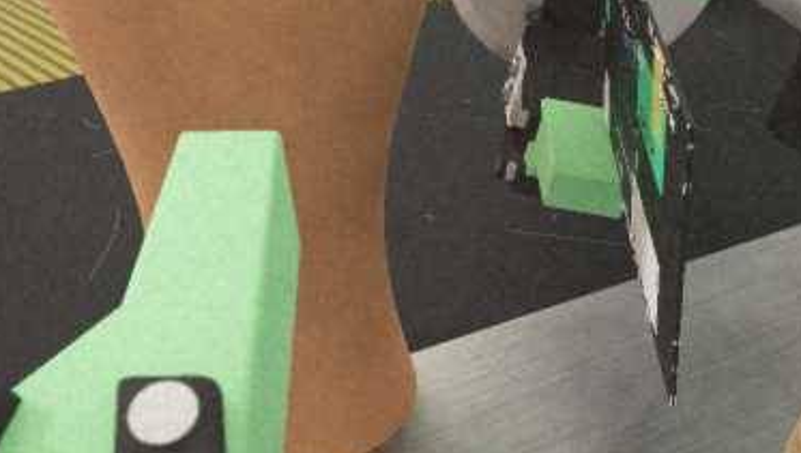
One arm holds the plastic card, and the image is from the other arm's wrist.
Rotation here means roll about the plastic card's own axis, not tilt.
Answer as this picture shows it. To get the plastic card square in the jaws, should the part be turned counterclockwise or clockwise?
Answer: Clockwise
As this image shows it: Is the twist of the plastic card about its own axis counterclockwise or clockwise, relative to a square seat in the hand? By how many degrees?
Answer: Counterclockwise, 17°
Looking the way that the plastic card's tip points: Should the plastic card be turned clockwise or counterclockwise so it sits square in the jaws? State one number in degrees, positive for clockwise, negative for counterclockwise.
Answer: -17
